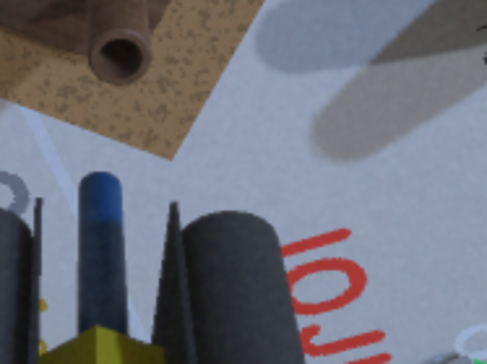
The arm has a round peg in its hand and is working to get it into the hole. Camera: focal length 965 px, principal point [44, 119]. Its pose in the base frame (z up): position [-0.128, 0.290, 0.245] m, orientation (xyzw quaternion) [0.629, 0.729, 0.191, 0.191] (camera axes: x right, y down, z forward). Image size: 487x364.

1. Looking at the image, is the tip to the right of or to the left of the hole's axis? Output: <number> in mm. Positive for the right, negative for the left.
-3.1
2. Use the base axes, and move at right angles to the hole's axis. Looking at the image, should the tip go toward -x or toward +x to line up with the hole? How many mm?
-x, 5.1 mm
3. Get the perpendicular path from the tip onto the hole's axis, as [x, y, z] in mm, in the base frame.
[-5.1, 2.1, 0.0]
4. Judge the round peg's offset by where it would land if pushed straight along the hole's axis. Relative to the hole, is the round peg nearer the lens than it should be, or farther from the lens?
Farther
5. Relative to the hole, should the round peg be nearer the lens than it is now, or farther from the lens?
Nearer
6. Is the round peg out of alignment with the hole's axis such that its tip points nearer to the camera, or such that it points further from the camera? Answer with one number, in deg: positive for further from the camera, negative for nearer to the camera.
0
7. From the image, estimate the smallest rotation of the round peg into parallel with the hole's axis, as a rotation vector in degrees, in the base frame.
[0, 0, 0]
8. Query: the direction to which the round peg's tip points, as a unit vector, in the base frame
[0.00, 0.00, -1.00]
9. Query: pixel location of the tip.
[100, 188]
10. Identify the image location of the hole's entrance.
[120, 58]
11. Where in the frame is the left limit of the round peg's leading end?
[78, 189]
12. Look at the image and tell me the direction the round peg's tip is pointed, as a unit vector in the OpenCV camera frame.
[0.04, -0.52, 0.85]
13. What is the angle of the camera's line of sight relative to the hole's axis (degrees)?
28 degrees
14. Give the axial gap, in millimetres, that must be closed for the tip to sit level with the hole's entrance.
23.4 mm
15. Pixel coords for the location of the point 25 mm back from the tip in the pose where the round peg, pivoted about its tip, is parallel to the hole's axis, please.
[103, 343]
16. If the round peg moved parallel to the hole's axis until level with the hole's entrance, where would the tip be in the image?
[98, 89]
